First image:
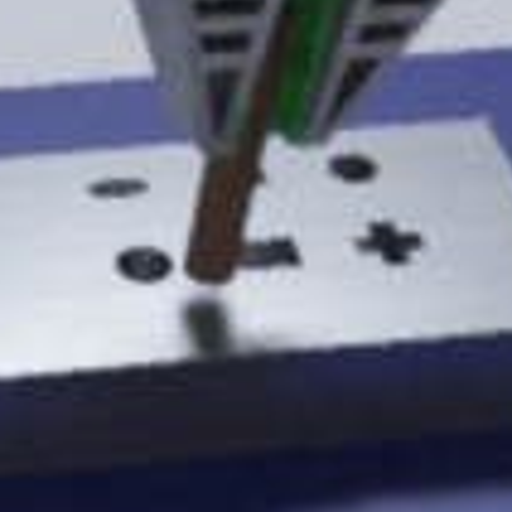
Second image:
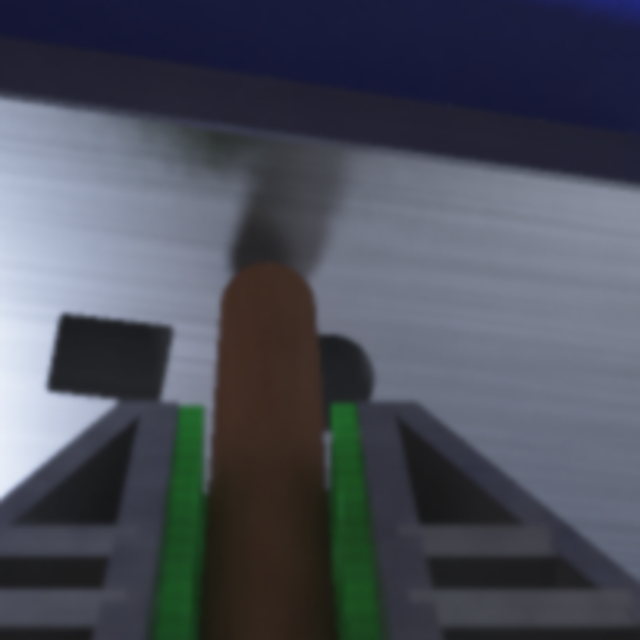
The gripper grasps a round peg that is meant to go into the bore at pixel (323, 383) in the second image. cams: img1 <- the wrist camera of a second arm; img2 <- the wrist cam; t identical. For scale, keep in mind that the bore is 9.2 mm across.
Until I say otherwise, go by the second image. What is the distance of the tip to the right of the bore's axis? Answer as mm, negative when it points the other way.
-2.1

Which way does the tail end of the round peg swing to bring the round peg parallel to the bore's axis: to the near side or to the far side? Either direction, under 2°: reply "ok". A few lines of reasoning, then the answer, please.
Tip at (267, 306)
30 mm back along its center line: (267, 566)
If it were straight, that would be at (342, 518)
The difference has a component of 20.7 px to the far side
At about 15.0 px/mm, that's 20.7 / 15.0 = 1.4 mm
Its tail end leans asin(1.4 / 30) = 3° that way, so its tip points to the near side
=> near side

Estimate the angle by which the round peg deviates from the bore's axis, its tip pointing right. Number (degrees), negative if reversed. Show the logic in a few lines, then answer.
Tip at (267, 306)
30 mm back along its center line: (267, 566)
If it were straight, that would be at (342, 518)
The difference has a component of 87.5 px left
At about 16.81 px/mm, that's 87.5 / 16.81 = 5.2 mm
Its tail end leans asin(5.2 / 30) = 10° that way, so its tip points right
=> 10

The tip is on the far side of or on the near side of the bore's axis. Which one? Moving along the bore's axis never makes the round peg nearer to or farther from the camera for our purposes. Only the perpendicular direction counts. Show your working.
The second image: tip at (267, 306), bore at (323, 383)
The first image: tip at (208, 271), bore at (144, 264)
Let g be the gap along the axis, d the offset away from the second image's camera, and s the offset to the right in the second image
s ≈ -2.1 mm
In the second image it looks -7.2 mm out along the axis: 0.49 g + 0.87 d + 0.02 s = -7.2
In the first image it looks -0.2 mm out along the axis: 0.77 g + 0.44 d - 0.46 s = -0.2
Solving: g = 4.7 mm, d = -10.9 mm
=> near side

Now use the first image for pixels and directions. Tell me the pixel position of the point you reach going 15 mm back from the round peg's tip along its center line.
(228, 182)

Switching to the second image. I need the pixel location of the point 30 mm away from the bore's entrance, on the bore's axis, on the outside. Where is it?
(411, 604)

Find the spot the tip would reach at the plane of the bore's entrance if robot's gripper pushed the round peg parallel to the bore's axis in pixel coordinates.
(259, 283)

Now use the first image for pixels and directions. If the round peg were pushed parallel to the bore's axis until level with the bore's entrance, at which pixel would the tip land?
(205, 296)

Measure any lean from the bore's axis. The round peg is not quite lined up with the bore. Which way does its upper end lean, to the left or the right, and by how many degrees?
To the right, 5°

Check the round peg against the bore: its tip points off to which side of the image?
Left

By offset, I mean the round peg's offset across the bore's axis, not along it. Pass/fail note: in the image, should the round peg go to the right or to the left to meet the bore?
To the left
